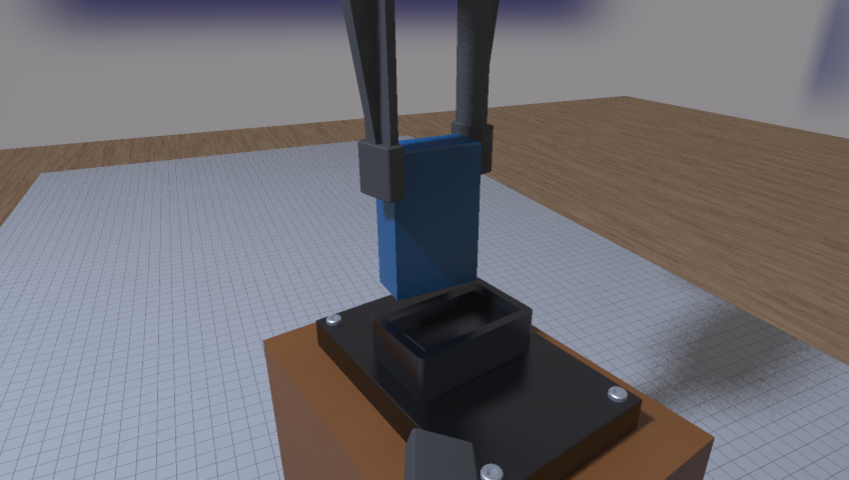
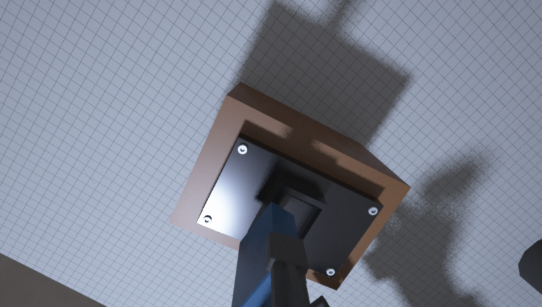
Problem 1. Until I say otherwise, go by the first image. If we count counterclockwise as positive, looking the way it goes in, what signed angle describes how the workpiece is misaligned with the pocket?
-8°
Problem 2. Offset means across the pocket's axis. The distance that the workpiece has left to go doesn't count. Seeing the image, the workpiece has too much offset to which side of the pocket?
The left
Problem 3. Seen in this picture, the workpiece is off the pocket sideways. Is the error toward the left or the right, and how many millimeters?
Toward the left, 9 mm
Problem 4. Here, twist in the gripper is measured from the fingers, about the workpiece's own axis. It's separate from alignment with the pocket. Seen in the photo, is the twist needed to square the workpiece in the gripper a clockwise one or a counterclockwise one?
It's a counterclockwise twist.
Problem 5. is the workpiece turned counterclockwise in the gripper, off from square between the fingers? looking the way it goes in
no
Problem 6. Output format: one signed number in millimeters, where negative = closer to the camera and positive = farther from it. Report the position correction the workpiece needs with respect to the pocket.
-10
